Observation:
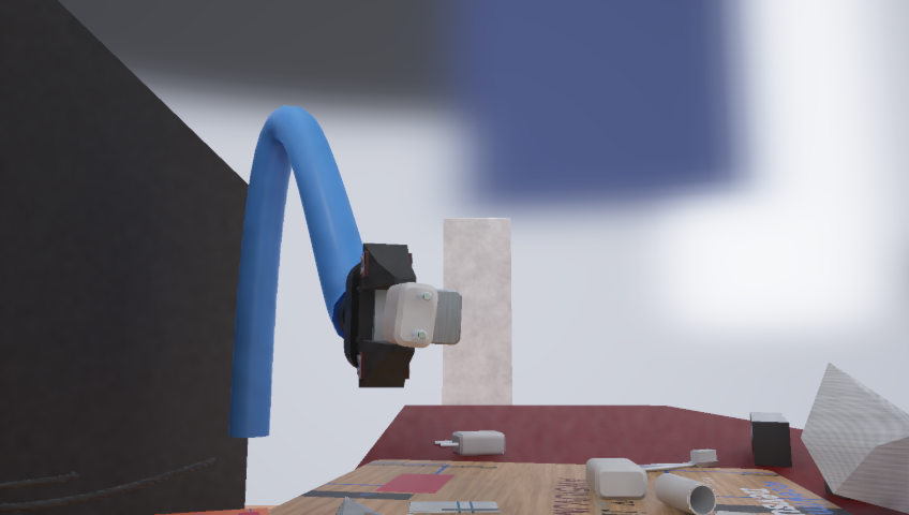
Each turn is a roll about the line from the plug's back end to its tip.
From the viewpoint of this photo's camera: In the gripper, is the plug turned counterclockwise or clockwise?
Clockwise
